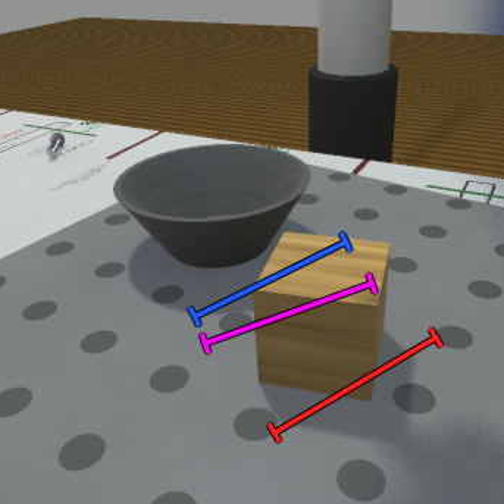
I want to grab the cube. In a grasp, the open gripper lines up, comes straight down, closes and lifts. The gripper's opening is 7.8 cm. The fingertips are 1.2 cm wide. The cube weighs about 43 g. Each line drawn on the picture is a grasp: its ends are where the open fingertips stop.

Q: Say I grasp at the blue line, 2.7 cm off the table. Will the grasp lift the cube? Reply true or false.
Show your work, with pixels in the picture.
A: Open fingertips: (194, 316) and (345, 241)
Way in: clear.
The fingers overlap it by 1.5 cm from their tips.
They meet a corner or a slope.
That's too steep for friction to hold.
Answer: false
